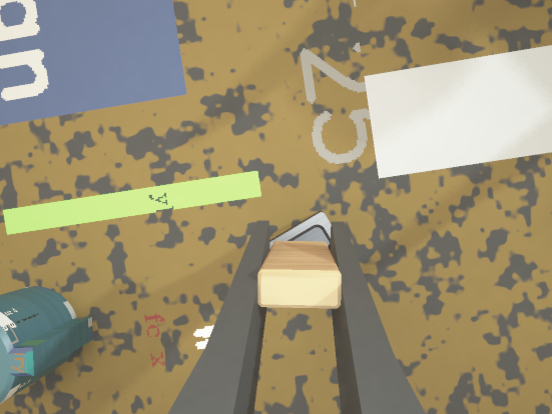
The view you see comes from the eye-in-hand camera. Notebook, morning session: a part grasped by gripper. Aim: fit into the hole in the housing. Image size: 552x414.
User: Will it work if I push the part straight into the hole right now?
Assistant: Not yet. Roll the part 32 deg anticlockwise, as seen from its back end. Then slide it straight in.
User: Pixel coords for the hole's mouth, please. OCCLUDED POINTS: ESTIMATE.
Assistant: (301, 252)
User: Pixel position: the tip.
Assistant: (299, 253)
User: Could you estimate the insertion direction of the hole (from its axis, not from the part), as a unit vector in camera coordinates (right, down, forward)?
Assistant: [0.06, -0.04, 1.00]
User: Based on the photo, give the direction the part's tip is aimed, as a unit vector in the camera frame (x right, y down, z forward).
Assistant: [0.03, -0.07, 1.00]
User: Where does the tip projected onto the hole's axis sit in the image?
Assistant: (301, 253)
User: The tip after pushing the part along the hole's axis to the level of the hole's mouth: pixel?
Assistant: (300, 251)
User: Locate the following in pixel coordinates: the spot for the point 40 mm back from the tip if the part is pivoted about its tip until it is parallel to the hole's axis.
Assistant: (292, 274)
